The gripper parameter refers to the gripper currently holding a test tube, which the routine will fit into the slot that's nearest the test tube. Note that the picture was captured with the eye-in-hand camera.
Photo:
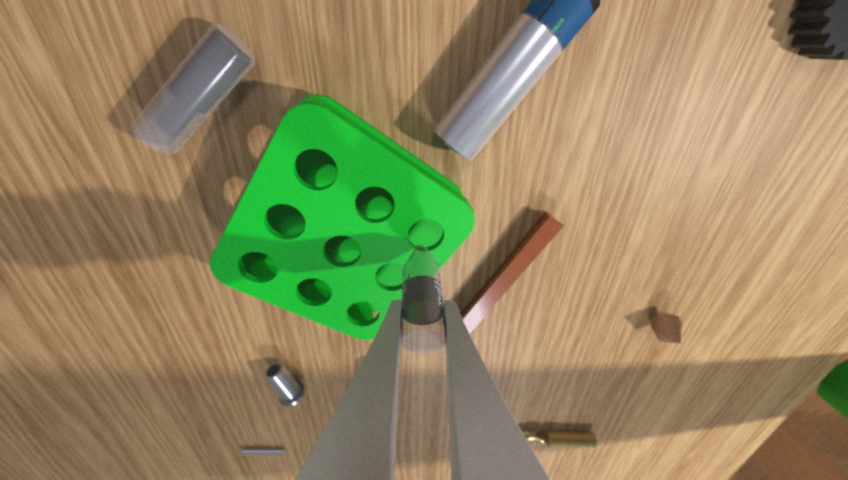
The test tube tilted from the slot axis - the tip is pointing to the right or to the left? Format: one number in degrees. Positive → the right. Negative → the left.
7
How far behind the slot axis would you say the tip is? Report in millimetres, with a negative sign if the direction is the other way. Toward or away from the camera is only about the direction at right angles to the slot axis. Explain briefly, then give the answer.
Tip at (420, 247), slot at (426, 235)
Gap along the axis ≈ 2.5 mm
Pushed straight in, it lands at (420, 244)
Its miss has a component of 7.1 px away from the viewer
Scale that way ≈ 1.93 px/mm
Offset = 7.1 / 1.93 = 3.7 mm
Final answer: 3.7
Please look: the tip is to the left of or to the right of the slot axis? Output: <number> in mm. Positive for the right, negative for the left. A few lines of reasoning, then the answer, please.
Tip at (420, 247), slot at (426, 235)
Gap along the axis ≈ 2.5 mm
Pushed straight in, it lands at (420, 244)
Its miss has a component of 7.8 px to the left
Scale that way ≈ 2.24 px/mm
Offset = 7.8 / 2.24 = 3.5 mm
Final answer: -3.5
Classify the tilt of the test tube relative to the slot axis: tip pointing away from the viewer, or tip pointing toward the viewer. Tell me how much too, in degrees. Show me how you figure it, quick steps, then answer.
Tip at (420, 247)
30 mm back along its center line: (422, 302)
If it were straight, that would be at (429, 289)
The difference has a component of 12.6 px away from the viewer
At about 2.08 px/mm, that's 12.6 / 2.08 = 6.1 mm
Its rear end leans asin(6.1 / 30) = 12° that way, so its tip points toward the viewer
Final answer: toward, 12°
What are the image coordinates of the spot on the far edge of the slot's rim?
(429, 250)
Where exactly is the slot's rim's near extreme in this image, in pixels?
(422, 219)
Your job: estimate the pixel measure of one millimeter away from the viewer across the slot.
2.0
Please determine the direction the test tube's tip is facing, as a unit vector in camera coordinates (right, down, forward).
[-0.02, -0.69, 0.72]
